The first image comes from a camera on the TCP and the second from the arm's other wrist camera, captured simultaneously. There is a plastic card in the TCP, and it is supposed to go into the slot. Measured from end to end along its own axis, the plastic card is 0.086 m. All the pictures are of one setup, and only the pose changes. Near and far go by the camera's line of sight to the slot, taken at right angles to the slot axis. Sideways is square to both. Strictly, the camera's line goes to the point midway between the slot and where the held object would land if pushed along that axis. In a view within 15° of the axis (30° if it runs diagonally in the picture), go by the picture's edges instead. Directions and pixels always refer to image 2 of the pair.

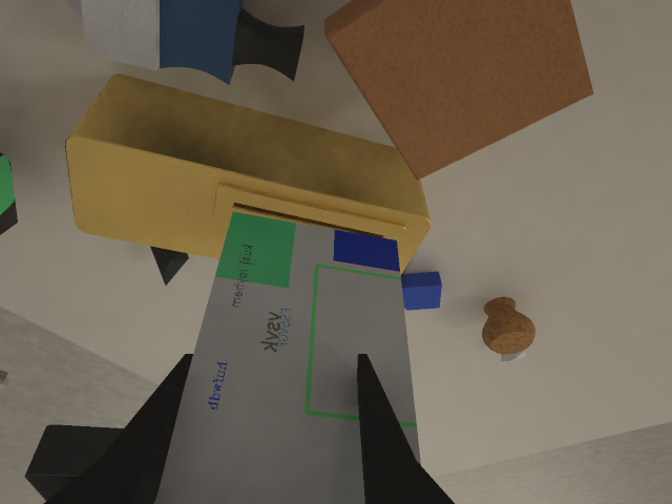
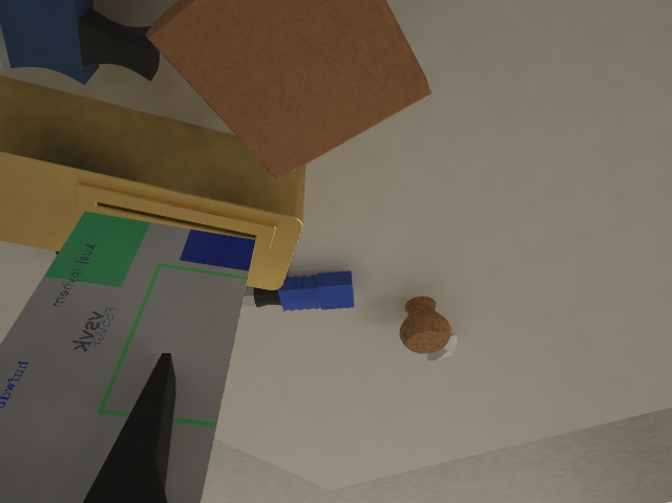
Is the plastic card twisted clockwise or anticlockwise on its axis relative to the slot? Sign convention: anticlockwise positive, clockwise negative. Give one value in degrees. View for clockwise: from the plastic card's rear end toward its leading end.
5

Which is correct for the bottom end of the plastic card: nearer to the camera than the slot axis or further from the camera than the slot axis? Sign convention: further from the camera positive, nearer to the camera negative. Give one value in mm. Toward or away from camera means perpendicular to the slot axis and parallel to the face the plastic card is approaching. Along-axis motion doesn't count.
-8.3
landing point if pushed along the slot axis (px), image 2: x=180, y=204

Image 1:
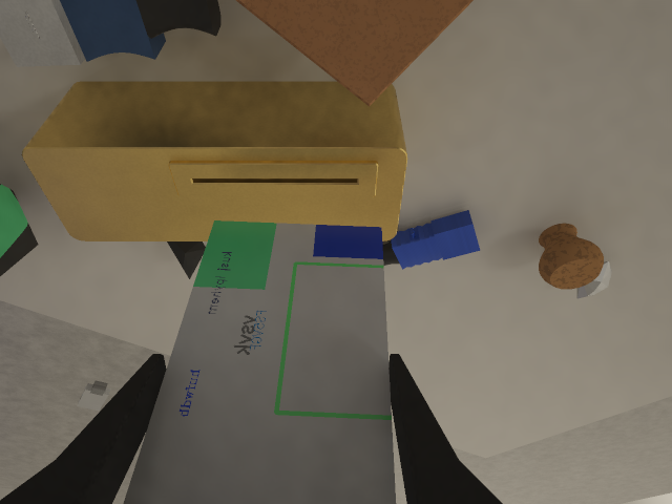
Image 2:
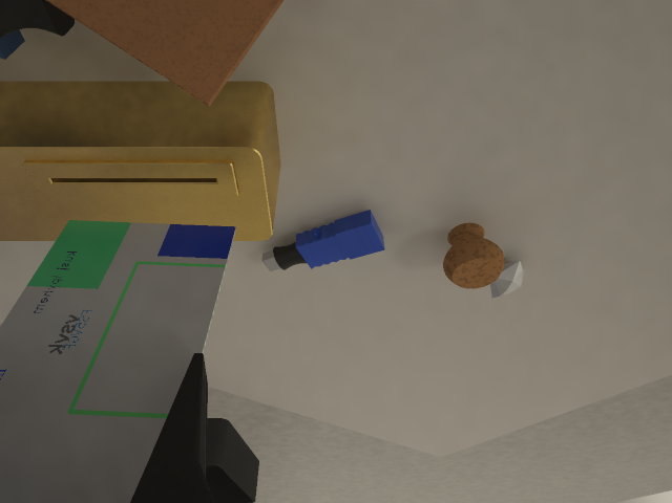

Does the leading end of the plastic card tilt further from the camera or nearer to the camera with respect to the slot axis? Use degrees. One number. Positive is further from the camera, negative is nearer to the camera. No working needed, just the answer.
0

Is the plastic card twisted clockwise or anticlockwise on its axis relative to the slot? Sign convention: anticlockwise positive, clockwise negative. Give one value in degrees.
-1

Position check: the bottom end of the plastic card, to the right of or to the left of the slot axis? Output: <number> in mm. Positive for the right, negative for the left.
10.3

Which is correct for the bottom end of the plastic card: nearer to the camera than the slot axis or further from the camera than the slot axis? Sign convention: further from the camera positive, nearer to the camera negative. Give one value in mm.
1.7
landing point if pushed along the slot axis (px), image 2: x=163, y=197
